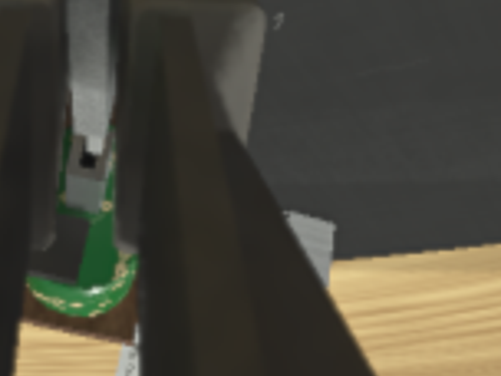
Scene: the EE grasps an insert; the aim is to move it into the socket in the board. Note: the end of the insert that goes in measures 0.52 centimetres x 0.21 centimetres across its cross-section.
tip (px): (98, 138)
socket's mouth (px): (89, 152)
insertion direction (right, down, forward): [-0.04, 0.56, 0.83]
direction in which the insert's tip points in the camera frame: [-0.01, 0.53, 0.85]
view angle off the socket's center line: 26°
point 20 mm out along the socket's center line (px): (93, 89)
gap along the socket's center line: 7 mm
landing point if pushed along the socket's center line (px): (96, 158)

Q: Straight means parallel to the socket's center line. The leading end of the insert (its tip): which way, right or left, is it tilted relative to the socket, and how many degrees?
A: Right, 2°

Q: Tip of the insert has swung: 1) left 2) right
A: 2

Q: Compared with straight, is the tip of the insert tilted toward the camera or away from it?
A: The tip is tilted 2° away from the camera.

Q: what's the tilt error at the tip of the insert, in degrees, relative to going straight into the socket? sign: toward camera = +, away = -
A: -2°

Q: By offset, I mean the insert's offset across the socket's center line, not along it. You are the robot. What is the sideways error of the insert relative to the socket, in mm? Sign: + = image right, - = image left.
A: +1 mm

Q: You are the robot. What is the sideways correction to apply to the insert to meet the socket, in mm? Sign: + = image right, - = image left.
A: -1 mm
